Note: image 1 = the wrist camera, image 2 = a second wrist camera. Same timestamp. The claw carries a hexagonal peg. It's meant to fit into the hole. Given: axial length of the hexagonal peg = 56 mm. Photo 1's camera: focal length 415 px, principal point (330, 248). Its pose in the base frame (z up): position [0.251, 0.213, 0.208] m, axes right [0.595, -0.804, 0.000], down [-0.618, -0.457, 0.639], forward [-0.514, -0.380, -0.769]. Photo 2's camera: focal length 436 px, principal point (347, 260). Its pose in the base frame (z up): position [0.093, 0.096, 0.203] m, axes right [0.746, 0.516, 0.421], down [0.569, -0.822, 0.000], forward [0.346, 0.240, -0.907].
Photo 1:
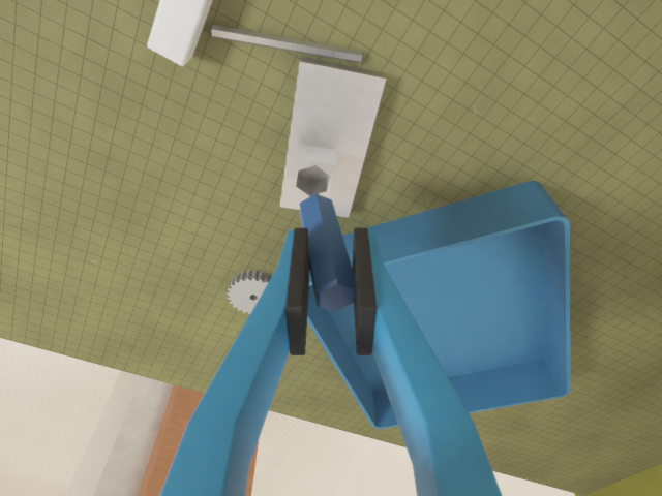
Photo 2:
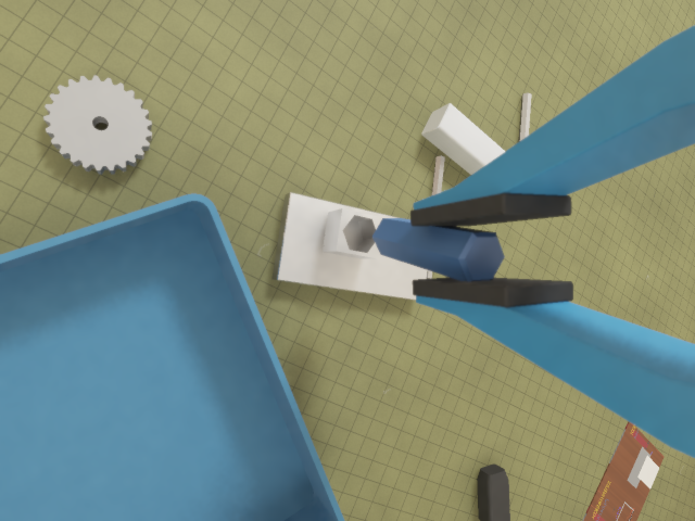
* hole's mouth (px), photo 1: (312, 181)
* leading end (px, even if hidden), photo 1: (315, 207)
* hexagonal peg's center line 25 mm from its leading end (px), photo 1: (323, 242)
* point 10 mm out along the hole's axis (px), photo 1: (312, 191)
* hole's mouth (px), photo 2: (360, 234)
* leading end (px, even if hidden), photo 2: (389, 236)
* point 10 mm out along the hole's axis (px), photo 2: (371, 232)
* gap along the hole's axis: 24.4 mm
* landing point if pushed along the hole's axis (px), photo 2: (362, 238)
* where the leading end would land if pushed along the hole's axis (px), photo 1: (317, 180)
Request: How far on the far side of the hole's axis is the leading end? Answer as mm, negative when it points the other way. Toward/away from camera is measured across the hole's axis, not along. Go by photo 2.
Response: 0.4
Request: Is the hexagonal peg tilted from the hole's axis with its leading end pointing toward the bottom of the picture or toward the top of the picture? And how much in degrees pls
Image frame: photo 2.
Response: 9 degrees up
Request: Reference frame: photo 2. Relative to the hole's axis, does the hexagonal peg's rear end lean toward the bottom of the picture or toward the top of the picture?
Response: down
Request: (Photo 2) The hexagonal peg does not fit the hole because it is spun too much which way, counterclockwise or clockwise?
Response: counterclockwise
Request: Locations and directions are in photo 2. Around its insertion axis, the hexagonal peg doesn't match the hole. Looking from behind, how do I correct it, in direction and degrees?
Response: Clockwise by 11°
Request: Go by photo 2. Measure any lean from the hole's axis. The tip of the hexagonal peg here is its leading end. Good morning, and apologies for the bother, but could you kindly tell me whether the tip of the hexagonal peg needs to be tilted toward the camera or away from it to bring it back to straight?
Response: Toward
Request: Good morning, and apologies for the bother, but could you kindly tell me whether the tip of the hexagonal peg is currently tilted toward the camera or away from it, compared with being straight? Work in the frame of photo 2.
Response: Away
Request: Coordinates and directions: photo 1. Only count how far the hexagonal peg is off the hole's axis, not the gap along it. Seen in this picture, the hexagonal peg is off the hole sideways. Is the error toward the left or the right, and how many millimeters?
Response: Toward the right, 2.1 mm
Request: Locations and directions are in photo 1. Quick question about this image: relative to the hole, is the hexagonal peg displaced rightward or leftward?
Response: It's displaced rightward.
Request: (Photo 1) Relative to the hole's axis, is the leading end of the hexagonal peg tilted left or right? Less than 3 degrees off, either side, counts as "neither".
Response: left
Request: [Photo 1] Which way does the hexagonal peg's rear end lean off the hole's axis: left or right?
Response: right
